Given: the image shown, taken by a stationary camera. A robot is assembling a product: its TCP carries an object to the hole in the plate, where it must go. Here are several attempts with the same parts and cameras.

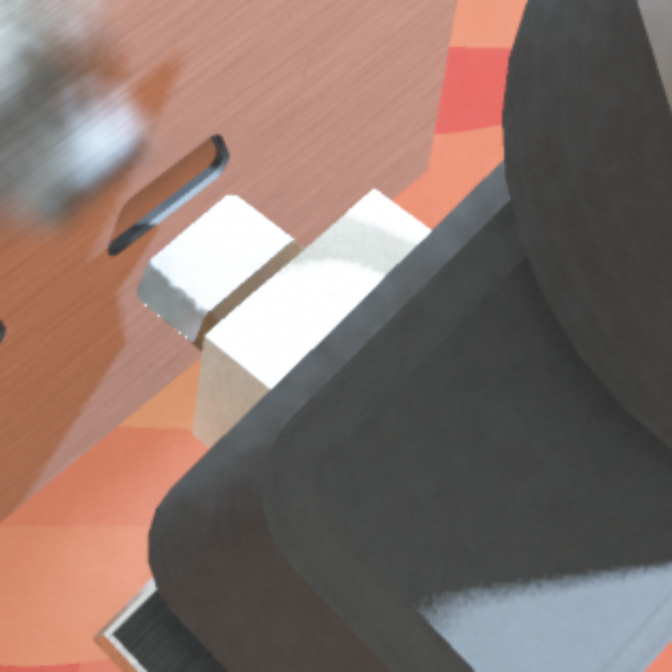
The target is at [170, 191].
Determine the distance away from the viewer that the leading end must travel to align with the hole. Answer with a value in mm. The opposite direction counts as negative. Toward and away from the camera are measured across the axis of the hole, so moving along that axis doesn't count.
3.9

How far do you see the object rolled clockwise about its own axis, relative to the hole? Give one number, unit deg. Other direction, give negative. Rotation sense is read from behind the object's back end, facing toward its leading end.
-4

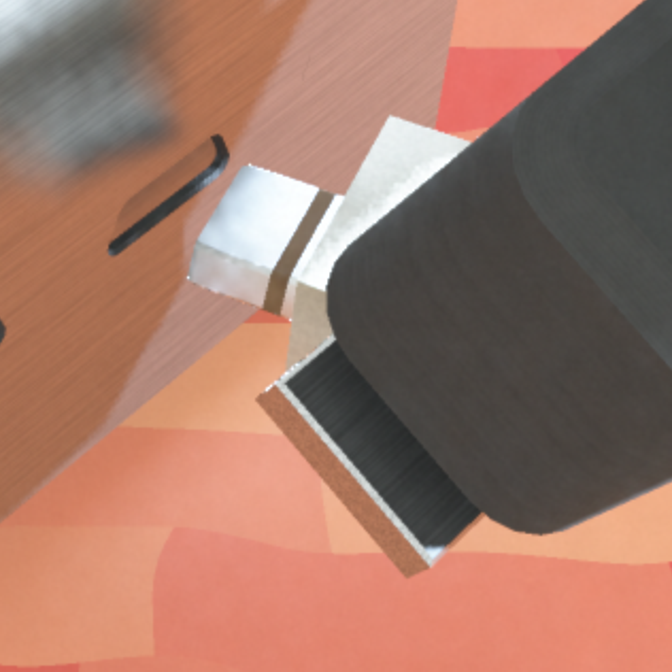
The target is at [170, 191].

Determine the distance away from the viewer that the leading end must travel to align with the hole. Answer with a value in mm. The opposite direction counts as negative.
2.4

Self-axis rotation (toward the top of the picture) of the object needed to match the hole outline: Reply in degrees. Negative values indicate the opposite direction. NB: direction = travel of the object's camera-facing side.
0

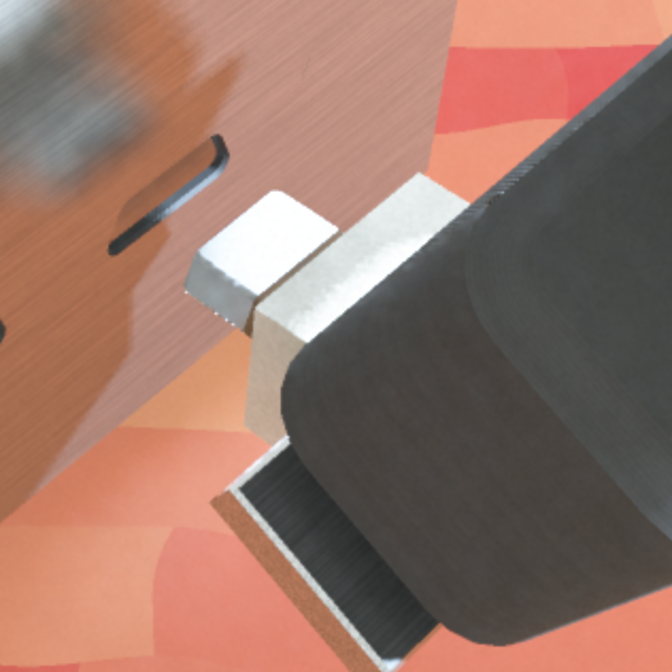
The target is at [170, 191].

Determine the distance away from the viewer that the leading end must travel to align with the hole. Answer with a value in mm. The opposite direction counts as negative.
0.0

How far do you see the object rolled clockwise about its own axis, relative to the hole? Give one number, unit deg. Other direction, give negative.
0

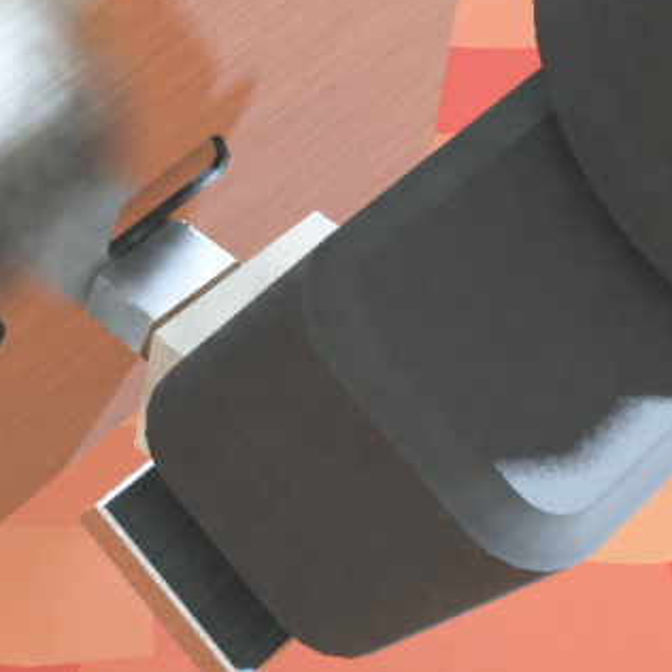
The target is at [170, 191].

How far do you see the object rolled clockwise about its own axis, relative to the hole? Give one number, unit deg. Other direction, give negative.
3

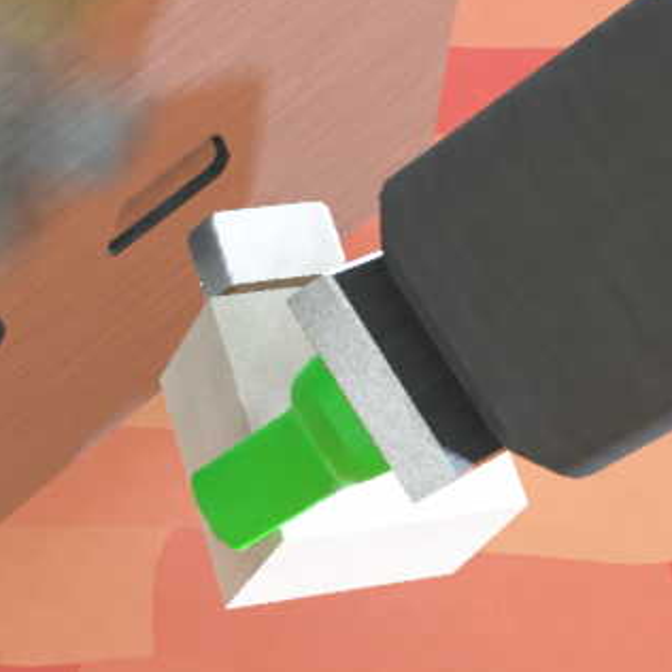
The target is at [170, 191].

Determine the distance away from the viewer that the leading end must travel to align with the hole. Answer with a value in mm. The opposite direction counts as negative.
-3.0

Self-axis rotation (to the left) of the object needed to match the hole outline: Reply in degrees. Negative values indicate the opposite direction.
5

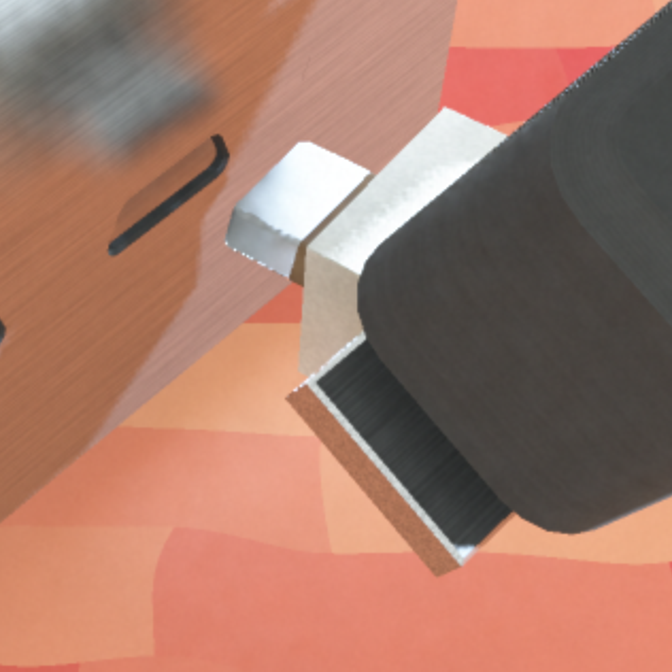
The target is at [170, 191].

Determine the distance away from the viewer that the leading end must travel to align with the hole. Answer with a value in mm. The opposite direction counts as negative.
-5.4

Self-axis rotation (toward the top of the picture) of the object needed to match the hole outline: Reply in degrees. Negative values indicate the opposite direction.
0

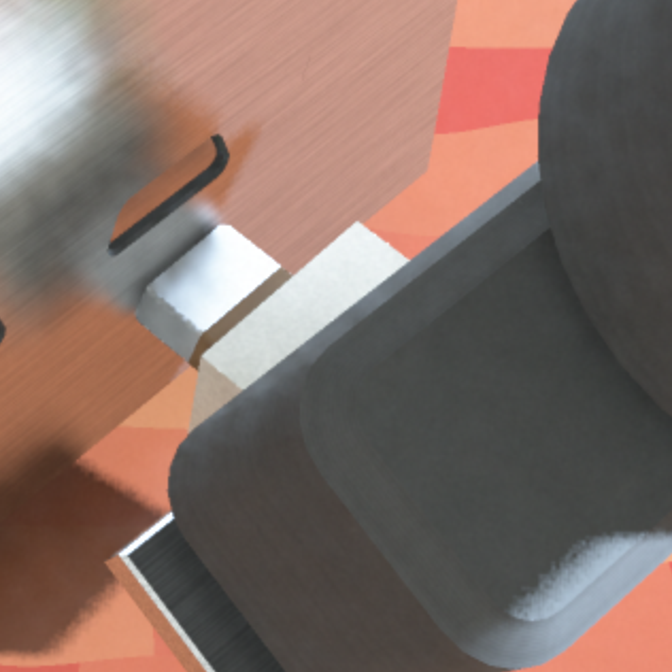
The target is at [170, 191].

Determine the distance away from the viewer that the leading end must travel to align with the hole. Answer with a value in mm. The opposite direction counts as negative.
-16.6

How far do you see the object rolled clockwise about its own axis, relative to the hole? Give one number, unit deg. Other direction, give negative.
-3
